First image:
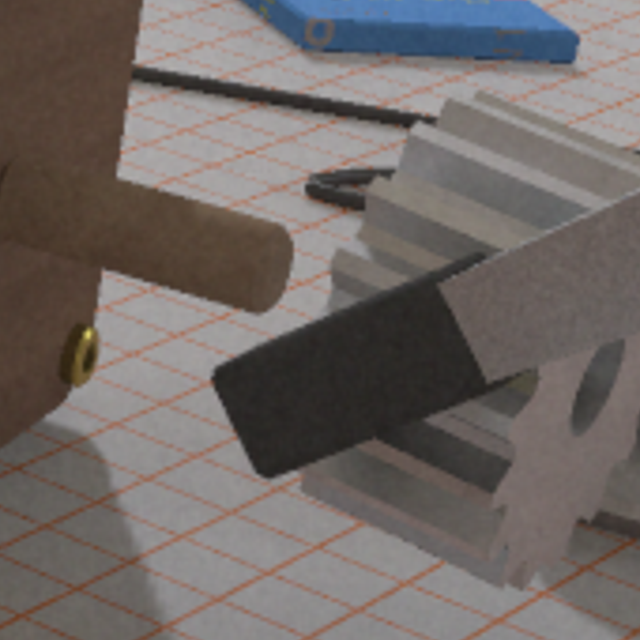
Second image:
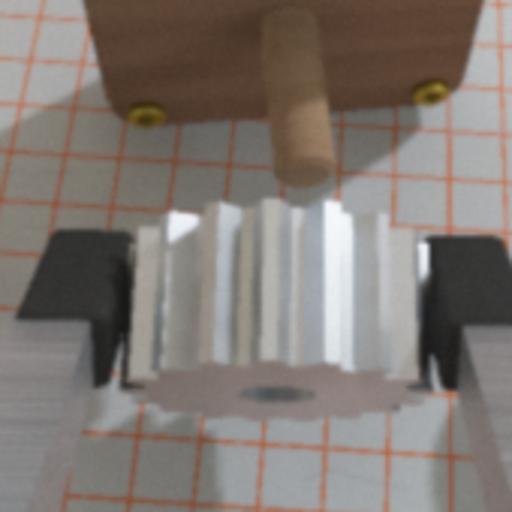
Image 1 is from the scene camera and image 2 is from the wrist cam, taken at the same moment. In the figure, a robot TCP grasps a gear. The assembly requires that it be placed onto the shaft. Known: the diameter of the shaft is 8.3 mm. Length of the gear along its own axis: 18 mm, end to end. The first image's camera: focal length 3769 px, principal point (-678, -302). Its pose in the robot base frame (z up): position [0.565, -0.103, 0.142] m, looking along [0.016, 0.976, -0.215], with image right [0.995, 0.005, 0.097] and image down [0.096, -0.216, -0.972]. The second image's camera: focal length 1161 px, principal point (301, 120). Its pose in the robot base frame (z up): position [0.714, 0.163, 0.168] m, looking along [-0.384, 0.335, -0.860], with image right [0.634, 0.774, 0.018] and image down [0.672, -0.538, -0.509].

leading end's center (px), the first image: (397, 293)
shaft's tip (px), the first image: (279, 272)
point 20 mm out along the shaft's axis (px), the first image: (504, 337)
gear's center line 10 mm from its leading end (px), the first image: (506, 342)
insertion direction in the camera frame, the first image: [-0.83, -0.20, 0.52]
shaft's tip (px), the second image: (305, 176)
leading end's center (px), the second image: (278, 250)
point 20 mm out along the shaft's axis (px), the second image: (322, 317)
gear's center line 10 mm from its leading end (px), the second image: (277, 328)
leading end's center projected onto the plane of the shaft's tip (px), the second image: (270, 169)
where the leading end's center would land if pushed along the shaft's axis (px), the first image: (266, 255)
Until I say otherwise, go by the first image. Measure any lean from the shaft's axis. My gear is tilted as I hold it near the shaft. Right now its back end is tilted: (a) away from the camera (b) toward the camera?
b
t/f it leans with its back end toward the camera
true
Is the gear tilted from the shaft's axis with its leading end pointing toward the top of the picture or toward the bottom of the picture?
up
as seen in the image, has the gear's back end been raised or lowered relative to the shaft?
it's been lowered.
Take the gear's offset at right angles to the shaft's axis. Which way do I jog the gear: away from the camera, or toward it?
away
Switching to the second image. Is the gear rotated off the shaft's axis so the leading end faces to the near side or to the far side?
near side
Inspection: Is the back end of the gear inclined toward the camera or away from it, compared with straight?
The back end is inclined 6° away from the camera.
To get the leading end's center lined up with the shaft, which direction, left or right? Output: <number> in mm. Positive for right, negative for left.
4.6
